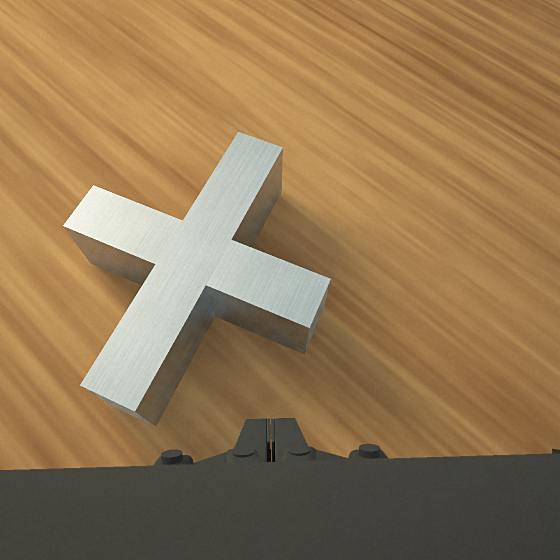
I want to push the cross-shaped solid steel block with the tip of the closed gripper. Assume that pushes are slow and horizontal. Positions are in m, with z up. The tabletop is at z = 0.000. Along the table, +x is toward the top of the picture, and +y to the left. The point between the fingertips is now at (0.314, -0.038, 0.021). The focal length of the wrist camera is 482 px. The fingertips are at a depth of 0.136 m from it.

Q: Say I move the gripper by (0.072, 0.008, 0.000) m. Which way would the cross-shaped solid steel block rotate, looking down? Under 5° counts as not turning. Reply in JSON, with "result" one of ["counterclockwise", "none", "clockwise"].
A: {"result": "counterclockwise"}

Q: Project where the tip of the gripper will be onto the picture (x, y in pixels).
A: (250, 225)

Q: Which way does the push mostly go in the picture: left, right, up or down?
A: up

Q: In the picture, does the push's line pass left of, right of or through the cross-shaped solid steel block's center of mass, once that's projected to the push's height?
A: Right of it

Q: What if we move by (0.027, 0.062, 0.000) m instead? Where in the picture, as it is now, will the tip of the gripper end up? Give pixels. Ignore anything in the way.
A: (69, 349)

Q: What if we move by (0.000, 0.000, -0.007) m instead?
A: (271, 444)

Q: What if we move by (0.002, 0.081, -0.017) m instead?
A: (11, 442)

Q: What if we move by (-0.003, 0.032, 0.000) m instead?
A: (154, 452)
